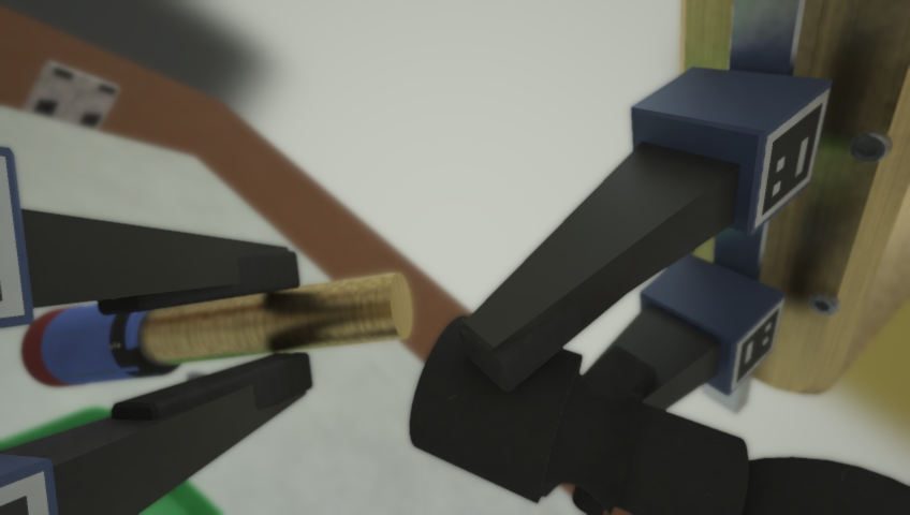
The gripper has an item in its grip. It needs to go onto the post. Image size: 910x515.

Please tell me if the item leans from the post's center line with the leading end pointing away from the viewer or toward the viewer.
away
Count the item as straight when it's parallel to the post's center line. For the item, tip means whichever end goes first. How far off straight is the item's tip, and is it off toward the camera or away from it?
6.9°, away from the camera
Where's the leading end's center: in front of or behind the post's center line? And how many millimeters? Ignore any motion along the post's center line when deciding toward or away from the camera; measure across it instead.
6.3 mm in front
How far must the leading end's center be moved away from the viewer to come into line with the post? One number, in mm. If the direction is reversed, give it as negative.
6.3
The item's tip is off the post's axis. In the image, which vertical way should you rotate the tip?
Down
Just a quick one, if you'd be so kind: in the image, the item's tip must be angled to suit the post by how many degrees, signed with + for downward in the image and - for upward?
+24.0°
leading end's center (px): [442, 379]
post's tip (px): [402, 305]
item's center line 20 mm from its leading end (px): [562, 426]
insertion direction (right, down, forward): [-0.97, 0.14, 0.20]
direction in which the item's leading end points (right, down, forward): [-0.90, -0.26, 0.35]
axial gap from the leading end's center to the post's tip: 7.9 mm
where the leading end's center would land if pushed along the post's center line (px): [397, 383]
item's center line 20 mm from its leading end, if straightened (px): [566, 368]
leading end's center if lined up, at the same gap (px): [443, 300]
